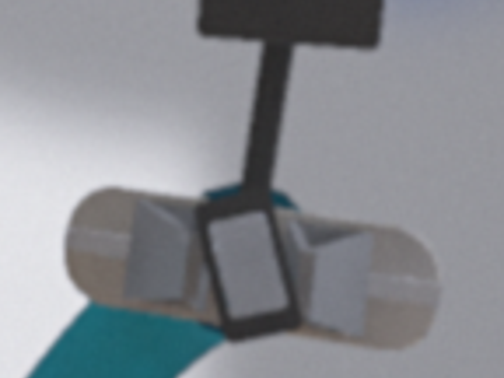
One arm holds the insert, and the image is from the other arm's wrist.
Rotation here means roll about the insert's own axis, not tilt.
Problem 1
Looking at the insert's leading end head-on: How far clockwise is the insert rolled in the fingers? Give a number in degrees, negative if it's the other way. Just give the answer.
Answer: -21
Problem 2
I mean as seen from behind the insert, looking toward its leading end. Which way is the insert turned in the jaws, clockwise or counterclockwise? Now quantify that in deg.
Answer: 21° clockwise
